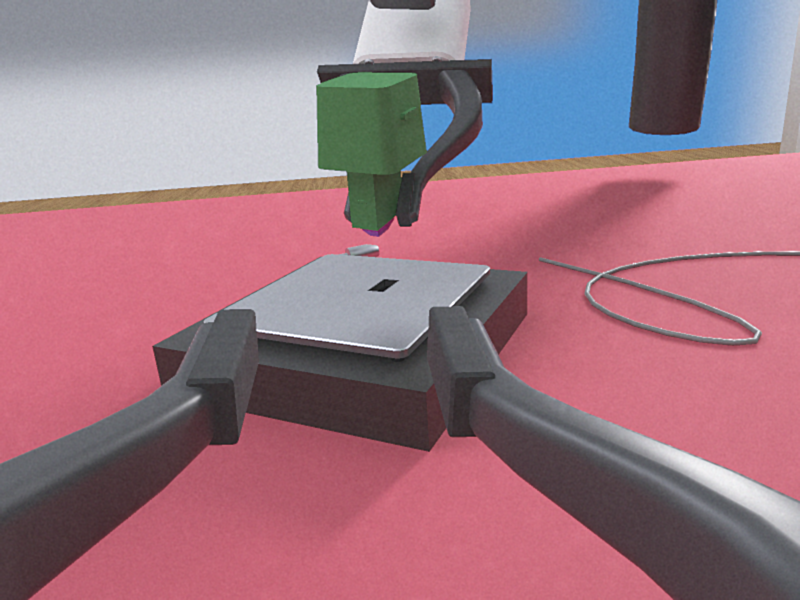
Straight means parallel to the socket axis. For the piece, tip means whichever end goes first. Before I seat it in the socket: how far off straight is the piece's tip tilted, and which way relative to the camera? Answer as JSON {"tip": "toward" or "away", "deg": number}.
{"tip": "away", "deg": 8}
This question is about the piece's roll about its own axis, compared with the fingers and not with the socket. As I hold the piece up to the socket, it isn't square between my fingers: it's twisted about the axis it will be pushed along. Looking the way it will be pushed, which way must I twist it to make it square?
Counterclockwise
